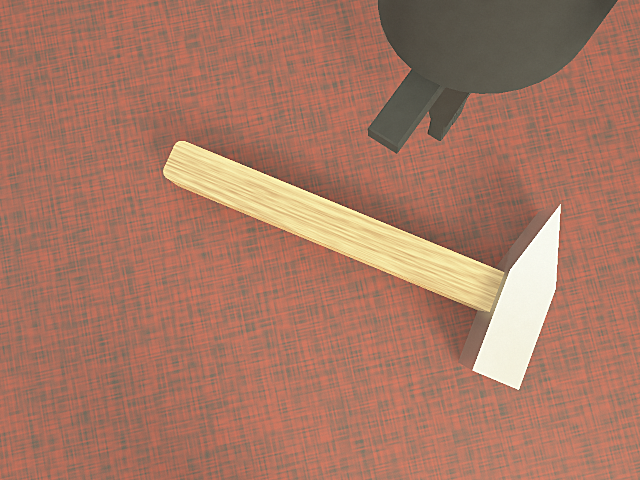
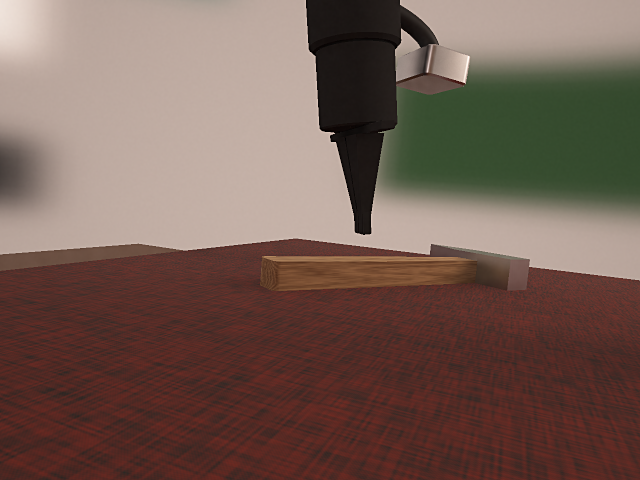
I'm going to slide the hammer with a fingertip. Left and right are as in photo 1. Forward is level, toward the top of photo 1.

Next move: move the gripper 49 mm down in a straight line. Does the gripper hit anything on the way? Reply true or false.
true
